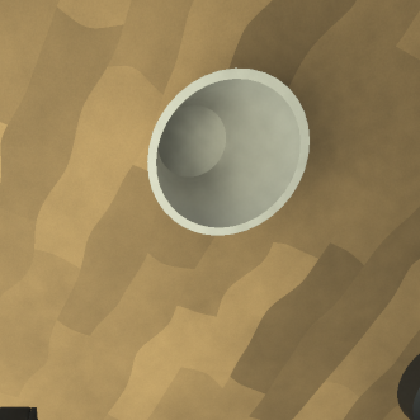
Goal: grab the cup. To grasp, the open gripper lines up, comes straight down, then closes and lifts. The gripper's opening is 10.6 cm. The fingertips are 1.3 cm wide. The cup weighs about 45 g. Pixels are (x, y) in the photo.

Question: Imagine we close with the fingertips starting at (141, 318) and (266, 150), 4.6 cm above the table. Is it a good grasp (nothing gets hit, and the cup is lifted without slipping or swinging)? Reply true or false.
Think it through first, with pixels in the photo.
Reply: Way in: a finger hits the cup at (304, 165).
Answer: false
